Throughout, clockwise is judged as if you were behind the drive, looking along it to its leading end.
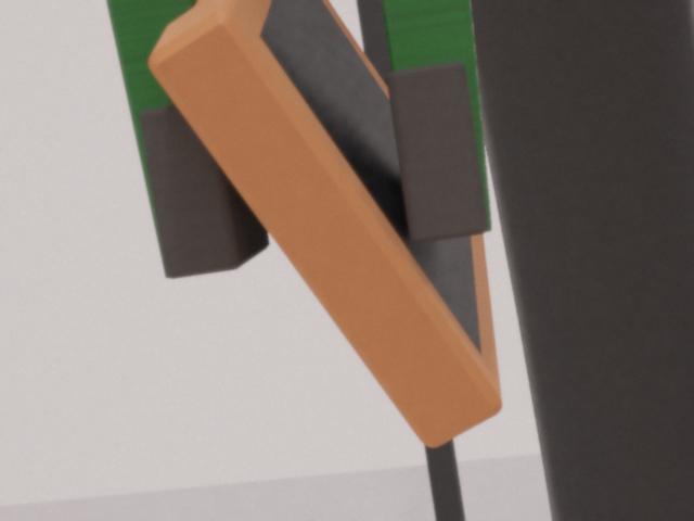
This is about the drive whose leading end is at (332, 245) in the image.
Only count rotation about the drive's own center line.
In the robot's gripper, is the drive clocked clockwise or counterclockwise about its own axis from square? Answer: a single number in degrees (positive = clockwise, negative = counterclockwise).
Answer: 23.6
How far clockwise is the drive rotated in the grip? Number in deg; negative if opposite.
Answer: 23.6
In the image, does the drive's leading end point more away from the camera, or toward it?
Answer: Toward
